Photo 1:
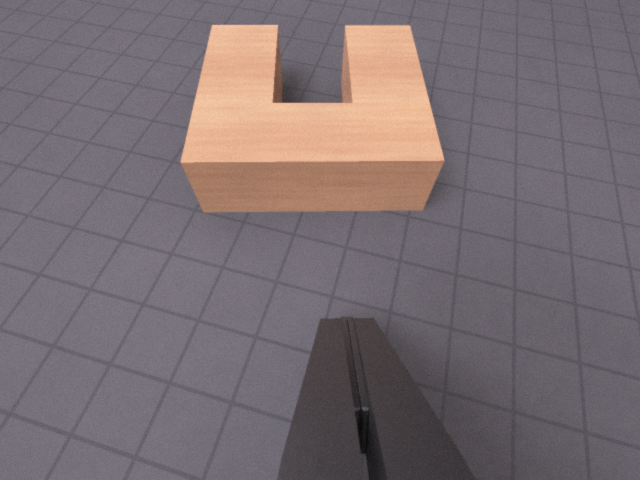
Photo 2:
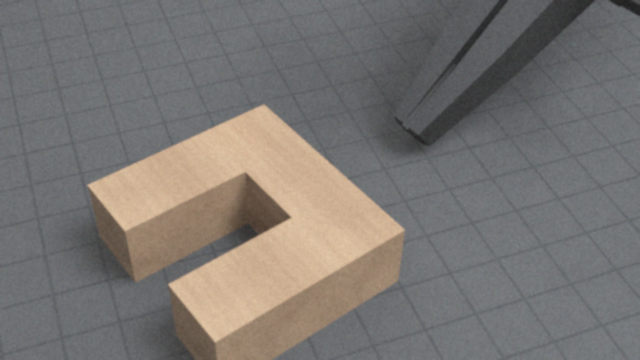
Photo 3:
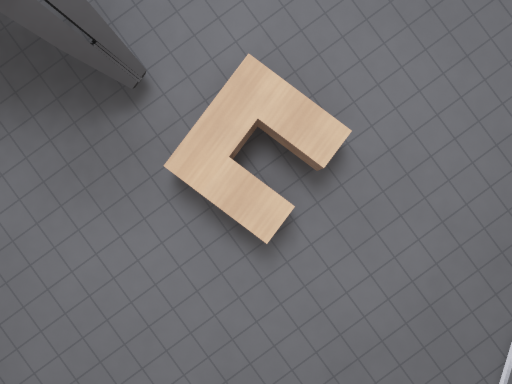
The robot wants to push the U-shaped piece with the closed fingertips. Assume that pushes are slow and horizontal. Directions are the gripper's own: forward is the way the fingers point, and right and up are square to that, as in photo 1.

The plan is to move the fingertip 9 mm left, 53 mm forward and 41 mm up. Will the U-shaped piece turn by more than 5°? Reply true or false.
false

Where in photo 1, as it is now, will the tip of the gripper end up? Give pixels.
[315, 168]

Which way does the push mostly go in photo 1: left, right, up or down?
up

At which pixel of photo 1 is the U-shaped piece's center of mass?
[312, 120]

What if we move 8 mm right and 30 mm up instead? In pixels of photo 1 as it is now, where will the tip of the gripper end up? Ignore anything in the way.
[376, 244]

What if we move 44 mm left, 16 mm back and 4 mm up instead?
[185, 361]

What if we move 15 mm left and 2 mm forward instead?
[298, 332]
